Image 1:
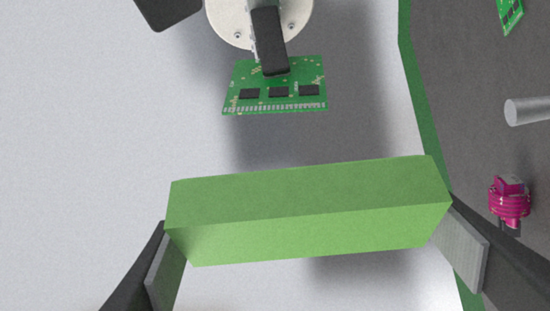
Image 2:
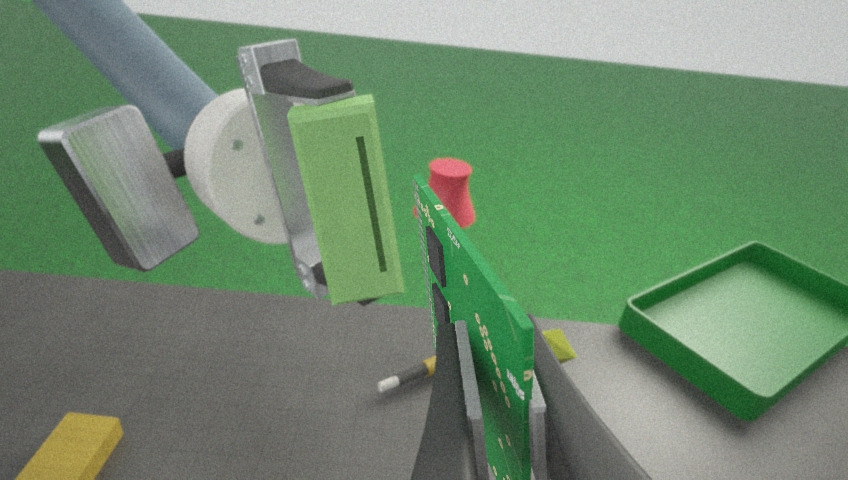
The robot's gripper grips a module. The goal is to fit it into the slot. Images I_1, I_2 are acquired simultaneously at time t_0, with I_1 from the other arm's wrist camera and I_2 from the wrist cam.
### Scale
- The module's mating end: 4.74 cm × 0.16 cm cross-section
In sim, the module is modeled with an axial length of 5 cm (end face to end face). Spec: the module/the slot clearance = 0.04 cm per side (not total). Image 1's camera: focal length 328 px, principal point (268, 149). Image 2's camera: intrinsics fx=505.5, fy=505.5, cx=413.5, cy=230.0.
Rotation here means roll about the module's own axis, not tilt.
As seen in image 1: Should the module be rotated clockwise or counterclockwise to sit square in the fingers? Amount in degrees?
clockwise, 1.4°
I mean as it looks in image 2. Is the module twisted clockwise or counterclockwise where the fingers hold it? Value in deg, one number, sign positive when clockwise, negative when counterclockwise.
1.4
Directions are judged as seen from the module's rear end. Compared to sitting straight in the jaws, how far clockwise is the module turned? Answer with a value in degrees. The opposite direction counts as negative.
1.4
